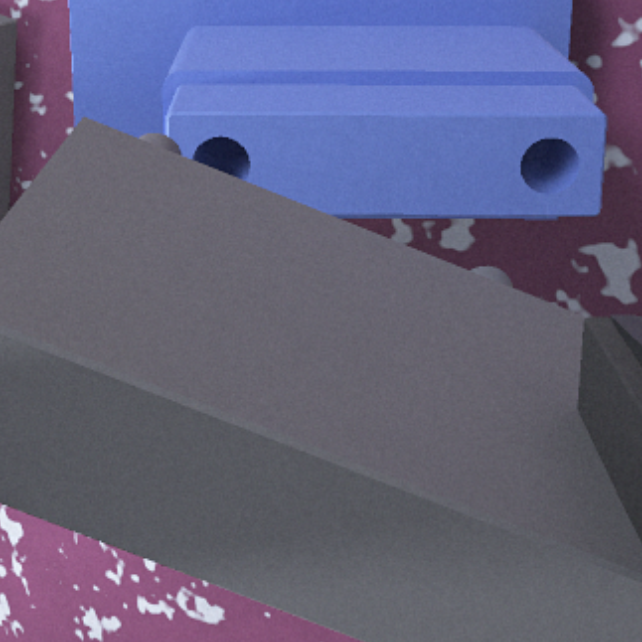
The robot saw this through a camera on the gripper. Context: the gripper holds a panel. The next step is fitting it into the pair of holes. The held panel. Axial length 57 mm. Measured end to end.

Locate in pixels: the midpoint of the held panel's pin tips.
[321, 223]
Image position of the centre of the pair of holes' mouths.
[385, 165]
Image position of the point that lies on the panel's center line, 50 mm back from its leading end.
[313, 478]
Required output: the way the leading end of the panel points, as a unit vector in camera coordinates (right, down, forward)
[0.05, -0.26, 0.96]
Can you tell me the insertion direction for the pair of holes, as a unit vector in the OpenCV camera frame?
[0.01, -0.25, 0.97]
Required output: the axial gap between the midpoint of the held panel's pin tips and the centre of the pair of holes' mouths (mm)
11.9 mm
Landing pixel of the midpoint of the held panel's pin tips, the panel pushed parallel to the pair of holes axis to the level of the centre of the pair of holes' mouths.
[319, 189]
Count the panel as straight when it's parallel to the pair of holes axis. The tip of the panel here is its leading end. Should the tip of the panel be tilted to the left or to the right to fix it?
The tip should be tilted to the left.
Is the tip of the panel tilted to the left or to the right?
The tip is tilted to the right.
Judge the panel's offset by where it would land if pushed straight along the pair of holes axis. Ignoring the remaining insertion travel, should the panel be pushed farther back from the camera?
No.
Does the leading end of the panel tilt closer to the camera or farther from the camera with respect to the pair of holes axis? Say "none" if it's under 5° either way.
none
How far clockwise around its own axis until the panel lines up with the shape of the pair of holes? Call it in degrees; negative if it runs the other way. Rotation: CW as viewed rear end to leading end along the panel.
-22
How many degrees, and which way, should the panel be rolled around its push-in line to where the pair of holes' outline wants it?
22° counterclockwise.
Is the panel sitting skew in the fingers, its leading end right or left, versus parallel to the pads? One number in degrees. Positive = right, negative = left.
3
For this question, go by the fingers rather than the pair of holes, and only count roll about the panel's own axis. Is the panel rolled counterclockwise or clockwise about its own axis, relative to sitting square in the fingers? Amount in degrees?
clockwise, 22°
